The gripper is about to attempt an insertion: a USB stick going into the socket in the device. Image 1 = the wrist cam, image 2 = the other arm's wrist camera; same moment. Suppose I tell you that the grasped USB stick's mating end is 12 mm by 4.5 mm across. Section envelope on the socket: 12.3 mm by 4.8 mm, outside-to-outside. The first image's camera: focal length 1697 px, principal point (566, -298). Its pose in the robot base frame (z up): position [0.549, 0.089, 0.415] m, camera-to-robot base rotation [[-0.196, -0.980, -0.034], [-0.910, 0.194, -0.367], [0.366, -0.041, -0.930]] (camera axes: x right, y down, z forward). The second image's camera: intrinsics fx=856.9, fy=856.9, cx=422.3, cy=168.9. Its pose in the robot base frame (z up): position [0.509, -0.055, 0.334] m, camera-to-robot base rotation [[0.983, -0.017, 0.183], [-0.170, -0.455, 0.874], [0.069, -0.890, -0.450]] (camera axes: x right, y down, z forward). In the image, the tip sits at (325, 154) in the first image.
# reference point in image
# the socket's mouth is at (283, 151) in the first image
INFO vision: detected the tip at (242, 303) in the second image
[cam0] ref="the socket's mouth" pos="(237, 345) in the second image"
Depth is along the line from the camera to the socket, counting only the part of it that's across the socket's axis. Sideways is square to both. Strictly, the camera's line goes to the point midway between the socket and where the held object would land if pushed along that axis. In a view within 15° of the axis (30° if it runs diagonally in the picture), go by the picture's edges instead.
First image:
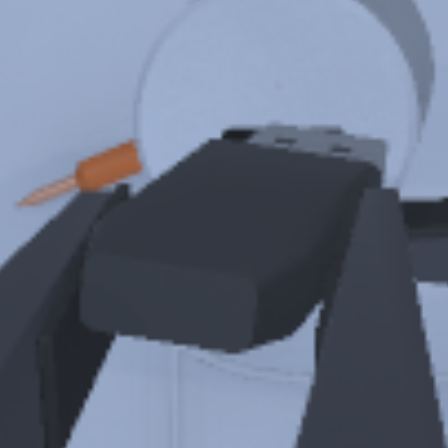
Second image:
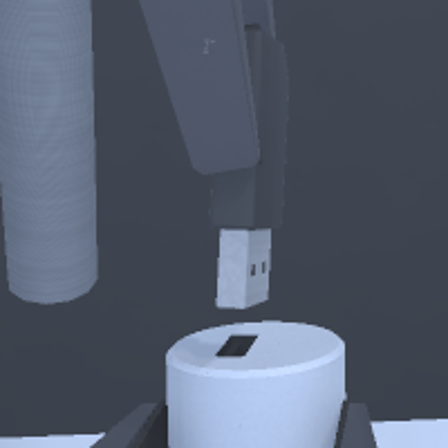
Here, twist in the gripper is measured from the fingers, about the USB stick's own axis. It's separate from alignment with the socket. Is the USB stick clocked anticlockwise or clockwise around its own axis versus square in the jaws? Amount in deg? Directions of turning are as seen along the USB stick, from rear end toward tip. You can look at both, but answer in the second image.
7° clockwise
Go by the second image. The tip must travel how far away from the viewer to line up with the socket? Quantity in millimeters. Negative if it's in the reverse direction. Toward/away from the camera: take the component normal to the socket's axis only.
+5.9
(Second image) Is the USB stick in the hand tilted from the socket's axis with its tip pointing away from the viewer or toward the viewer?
Toward
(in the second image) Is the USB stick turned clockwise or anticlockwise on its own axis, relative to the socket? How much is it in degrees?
7° clockwise
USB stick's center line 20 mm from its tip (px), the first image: (262, 213)
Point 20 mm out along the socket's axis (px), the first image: (245, 218)
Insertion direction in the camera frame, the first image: [0.00, -0.03, 1.00]
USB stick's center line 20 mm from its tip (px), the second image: (249, 177)
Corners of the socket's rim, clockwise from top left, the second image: (231, 334), (259, 334), (244, 356), (213, 356)
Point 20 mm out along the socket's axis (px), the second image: (235, 225)
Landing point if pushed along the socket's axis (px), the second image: (243, 355)
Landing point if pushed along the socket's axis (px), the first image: (337, 129)
